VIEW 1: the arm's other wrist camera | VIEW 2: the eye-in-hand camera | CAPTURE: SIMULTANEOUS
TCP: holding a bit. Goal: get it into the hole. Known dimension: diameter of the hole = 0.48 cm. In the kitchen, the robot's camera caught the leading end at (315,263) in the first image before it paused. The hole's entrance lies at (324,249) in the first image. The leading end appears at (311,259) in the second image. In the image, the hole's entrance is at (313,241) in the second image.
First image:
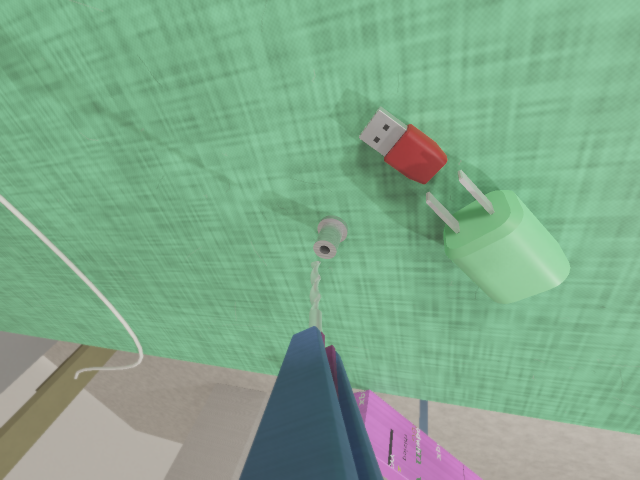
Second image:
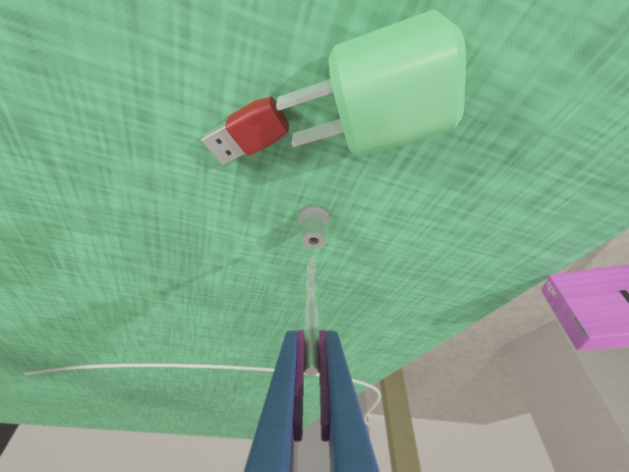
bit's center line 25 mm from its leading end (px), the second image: (311,300)
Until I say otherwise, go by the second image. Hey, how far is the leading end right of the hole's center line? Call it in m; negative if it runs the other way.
-0.0008
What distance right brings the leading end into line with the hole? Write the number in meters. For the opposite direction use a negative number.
0.0008
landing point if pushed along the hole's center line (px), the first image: (321,249)
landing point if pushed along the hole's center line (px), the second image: (311,242)
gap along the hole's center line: 0.0093 m
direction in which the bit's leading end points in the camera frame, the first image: [0.00, -0.49, 0.87]
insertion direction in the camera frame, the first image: [0.27, -0.59, 0.76]
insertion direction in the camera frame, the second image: [0.01, -0.73, 0.68]
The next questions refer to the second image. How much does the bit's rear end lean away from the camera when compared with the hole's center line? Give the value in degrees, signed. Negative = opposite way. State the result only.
-17.9
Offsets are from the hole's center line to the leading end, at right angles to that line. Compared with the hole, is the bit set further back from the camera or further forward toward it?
Further back
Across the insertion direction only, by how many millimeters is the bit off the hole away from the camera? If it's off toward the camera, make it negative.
+1.1 mm
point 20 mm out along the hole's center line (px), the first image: (311,282)
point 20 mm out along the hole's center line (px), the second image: (313,279)
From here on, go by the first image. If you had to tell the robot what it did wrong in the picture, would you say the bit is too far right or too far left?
I'd say it's too far left.
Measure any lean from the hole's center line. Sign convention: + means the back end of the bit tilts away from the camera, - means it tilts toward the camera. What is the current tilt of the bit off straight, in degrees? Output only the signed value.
-13.0
